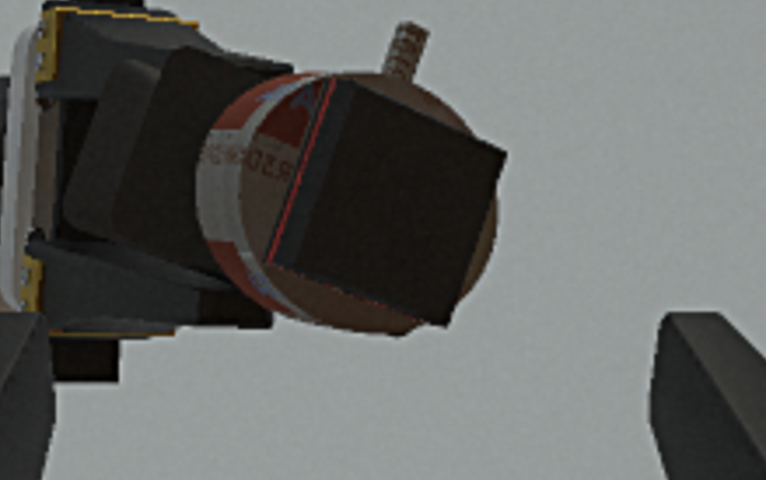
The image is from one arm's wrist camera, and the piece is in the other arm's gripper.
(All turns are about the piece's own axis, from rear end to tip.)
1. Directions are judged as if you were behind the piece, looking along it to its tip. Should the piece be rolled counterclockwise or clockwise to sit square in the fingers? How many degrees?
17° clockwise
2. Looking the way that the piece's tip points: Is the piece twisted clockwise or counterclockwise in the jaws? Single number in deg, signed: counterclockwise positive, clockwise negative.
17
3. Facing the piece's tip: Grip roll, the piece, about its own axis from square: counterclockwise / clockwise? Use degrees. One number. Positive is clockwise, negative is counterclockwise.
17
